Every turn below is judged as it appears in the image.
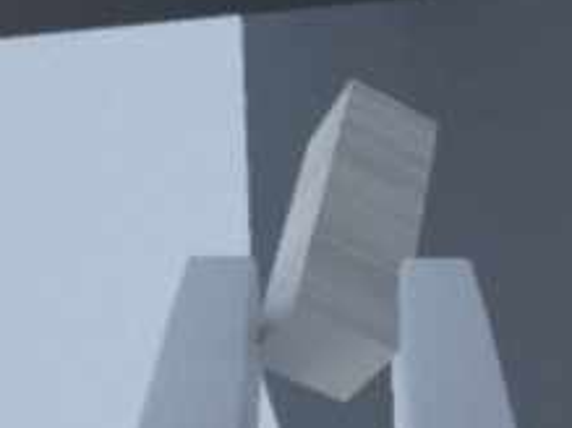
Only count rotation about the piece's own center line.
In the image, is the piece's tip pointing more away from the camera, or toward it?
Away
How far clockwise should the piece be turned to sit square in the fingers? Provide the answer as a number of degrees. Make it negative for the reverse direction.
-26
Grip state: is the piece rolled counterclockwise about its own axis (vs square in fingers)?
No
